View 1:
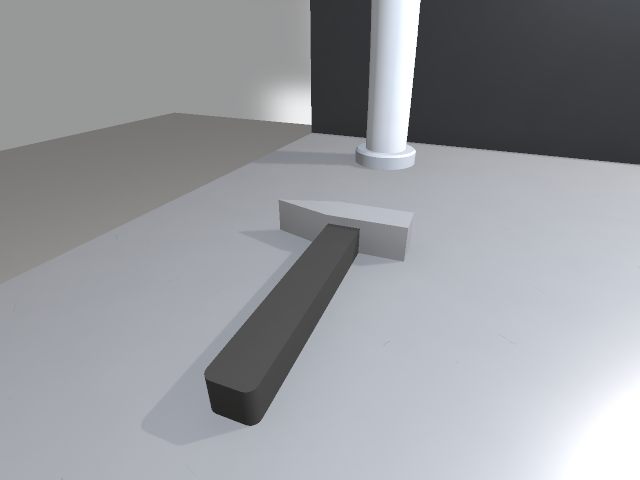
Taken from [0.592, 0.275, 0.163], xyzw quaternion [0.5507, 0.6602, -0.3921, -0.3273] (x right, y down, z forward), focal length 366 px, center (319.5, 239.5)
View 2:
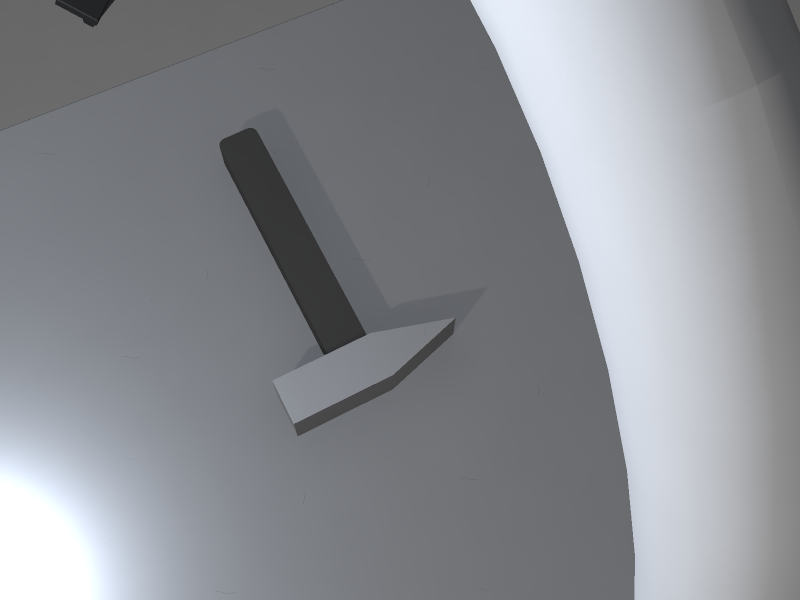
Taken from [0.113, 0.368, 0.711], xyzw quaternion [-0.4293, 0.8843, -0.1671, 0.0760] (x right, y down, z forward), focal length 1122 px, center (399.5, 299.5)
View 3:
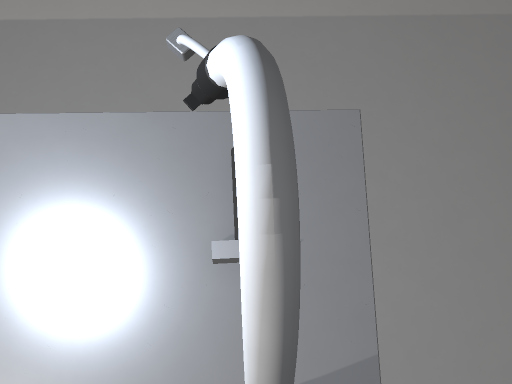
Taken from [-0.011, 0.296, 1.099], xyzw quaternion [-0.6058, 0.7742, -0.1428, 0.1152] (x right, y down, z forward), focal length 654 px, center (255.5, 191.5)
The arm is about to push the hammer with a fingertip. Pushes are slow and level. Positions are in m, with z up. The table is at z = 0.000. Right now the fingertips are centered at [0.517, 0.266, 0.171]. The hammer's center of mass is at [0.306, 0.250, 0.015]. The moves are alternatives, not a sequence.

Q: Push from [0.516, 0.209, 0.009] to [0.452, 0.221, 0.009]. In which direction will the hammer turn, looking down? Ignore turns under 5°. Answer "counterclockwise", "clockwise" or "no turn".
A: no turn

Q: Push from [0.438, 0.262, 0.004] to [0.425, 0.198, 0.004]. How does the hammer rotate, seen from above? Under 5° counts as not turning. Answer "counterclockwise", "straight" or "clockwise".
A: clockwise

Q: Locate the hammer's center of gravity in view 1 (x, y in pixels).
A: [350, 231]
